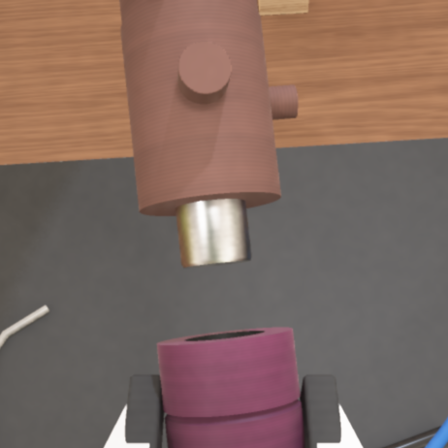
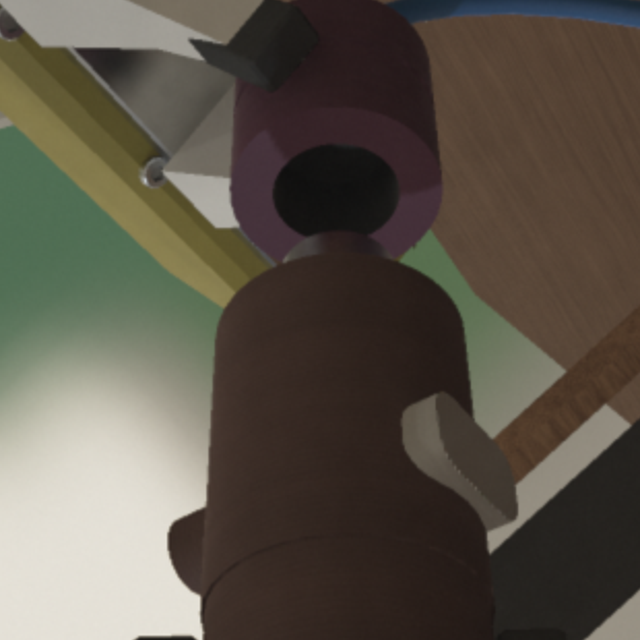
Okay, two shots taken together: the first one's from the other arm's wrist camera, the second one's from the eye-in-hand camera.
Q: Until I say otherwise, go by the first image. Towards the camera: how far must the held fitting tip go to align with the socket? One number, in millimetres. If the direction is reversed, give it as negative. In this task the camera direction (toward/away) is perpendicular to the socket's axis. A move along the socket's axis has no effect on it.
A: 0

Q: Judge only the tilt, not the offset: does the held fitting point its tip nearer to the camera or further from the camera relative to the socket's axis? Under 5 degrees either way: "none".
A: none
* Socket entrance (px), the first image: x=224, y=335
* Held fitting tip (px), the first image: x=217, y=264
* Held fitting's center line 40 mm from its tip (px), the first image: x=193, y=51
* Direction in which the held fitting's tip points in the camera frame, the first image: [0.11, 0.99, -0.05]
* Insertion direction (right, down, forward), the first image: [0.11, 0.99, -0.05]
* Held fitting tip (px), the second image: x=338, y=272
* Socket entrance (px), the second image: x=336, y=194
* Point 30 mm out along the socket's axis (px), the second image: x=341, y=387
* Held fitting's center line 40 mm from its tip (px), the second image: x=346, y=577
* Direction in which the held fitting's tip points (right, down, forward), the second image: [-0.01, -0.75, 0.66]
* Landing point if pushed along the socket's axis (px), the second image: x=336, y=194
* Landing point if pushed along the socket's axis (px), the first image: x=224, y=335
